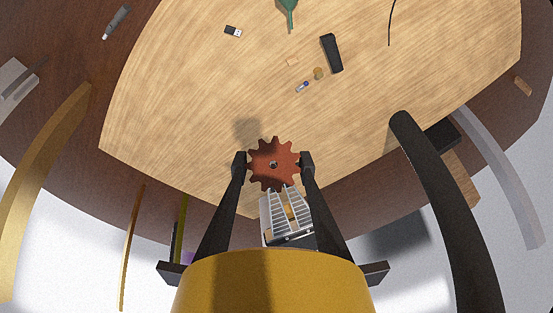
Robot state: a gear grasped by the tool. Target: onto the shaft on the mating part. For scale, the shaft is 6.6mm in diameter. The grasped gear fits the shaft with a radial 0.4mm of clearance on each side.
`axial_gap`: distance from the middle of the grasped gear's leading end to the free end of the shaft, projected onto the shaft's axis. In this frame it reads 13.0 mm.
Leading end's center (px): (273, 164)
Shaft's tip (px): (273, 166)
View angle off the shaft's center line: 2.7°
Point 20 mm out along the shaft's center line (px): (274, 166)
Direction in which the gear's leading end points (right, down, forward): [0.00, 0.03, 1.00]
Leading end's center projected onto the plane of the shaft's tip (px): (272, 164)
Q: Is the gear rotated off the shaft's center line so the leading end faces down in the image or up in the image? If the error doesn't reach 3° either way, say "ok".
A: ok
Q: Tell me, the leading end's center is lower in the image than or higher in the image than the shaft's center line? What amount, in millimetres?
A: Higher, 2.0 mm
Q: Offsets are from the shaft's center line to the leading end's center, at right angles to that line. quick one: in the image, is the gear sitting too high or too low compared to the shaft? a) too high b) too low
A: a
